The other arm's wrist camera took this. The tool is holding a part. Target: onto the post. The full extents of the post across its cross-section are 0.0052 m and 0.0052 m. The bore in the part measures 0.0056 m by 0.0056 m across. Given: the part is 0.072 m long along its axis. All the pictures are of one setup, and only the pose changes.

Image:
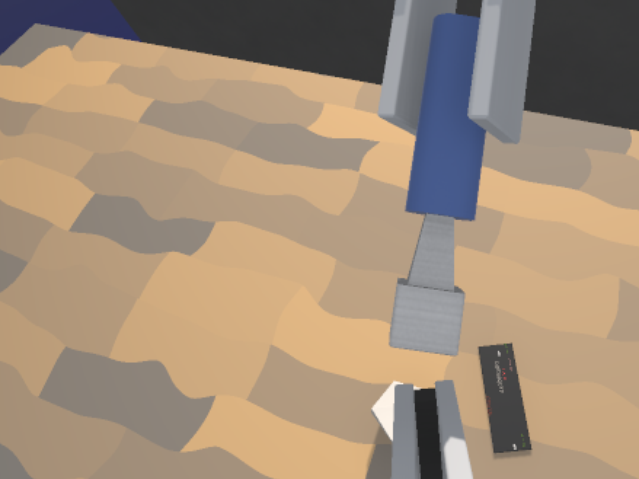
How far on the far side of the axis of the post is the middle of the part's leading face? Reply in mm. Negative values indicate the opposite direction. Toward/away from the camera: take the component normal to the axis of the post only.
-9.7

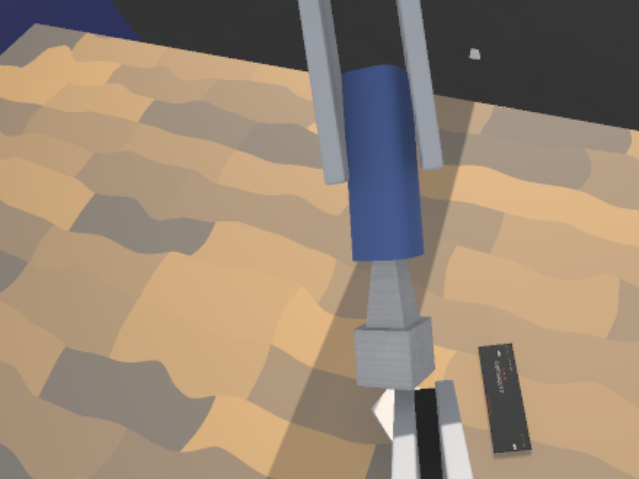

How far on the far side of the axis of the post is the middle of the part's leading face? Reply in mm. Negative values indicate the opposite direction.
-2.2

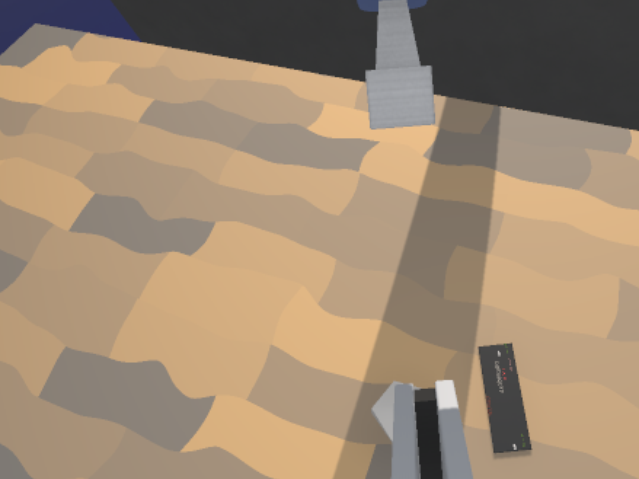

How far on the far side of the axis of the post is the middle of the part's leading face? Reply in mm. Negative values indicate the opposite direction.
0.0

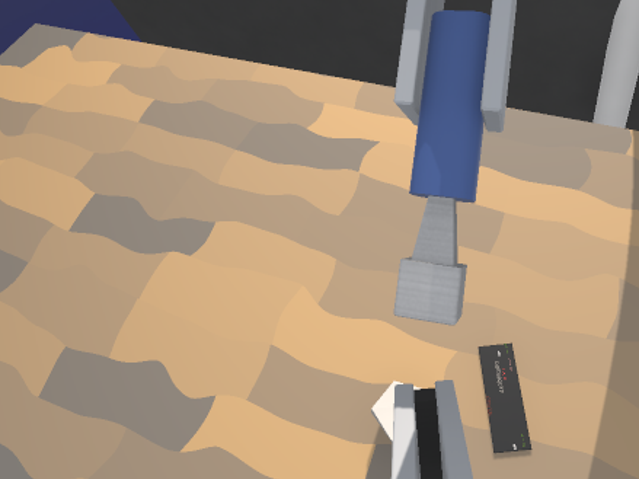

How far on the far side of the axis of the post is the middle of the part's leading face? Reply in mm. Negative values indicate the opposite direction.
-0.7

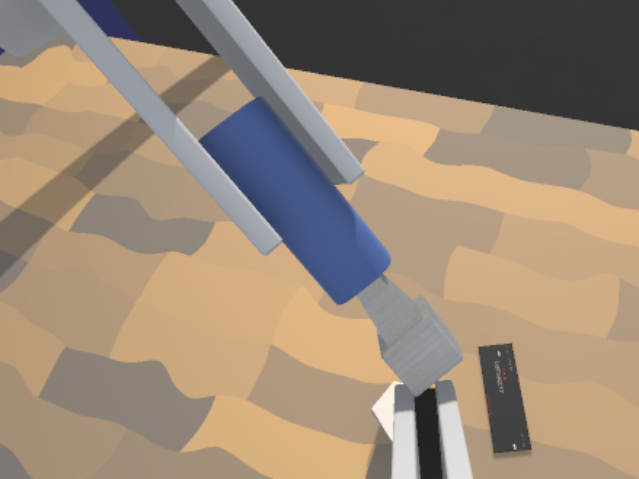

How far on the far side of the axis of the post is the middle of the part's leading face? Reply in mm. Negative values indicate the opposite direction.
0.1
